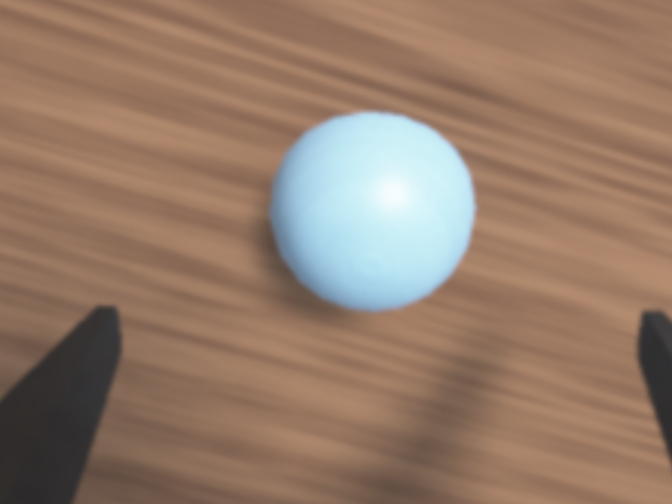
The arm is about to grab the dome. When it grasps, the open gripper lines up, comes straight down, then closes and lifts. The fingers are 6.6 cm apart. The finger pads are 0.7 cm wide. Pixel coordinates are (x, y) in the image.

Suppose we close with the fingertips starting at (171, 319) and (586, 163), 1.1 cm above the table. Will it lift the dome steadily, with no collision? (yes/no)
no
